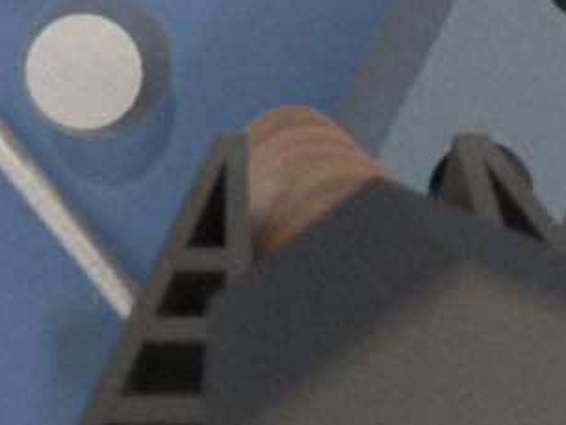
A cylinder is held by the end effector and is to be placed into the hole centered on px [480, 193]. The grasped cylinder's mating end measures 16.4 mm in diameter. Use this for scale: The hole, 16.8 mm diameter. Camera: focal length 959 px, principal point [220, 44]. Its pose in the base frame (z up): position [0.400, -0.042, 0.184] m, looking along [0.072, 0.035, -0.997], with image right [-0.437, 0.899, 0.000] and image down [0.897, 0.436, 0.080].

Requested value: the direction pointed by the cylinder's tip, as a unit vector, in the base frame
[0.05, 0.02, -1.00]

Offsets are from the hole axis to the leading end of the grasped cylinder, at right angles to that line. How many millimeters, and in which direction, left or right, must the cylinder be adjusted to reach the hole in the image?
31.0 mm, right

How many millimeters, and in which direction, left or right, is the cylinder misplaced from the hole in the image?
31.0 mm, left

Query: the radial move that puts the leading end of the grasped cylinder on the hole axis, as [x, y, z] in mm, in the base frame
[-6.4, 31.4, 0.0]

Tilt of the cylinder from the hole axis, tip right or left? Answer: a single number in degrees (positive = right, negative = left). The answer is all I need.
0

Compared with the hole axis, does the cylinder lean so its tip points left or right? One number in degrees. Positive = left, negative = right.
0

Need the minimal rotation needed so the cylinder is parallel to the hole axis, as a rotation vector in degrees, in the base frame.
[-1, 3, 0]

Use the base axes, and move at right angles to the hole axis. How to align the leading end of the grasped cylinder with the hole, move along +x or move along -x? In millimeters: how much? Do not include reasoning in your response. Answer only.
6.4 mm -x

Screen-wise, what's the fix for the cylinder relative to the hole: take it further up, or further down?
Take it further down on the screen.

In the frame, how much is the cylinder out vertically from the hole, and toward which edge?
8.0 mm, toward the top edge

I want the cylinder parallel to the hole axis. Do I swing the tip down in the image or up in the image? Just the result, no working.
up

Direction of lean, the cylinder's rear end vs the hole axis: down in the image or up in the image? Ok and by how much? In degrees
3° up

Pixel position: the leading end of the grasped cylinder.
[292, 162]

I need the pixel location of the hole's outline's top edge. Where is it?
[481, 141]

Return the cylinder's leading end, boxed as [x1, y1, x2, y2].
[234, 105, 349, 219]

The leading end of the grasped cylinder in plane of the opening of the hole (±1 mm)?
no

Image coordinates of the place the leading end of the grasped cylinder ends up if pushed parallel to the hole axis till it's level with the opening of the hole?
[285, 143]
